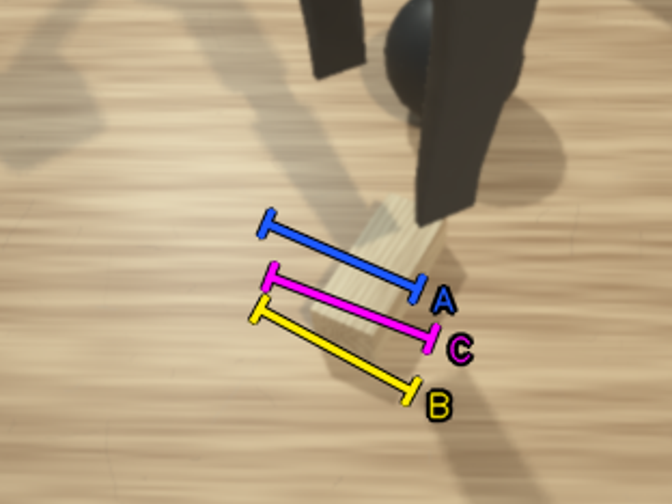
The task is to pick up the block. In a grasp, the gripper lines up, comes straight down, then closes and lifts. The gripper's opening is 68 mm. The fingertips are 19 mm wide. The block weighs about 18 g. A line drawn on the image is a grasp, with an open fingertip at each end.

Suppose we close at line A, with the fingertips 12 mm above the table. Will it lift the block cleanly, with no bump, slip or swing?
Yes
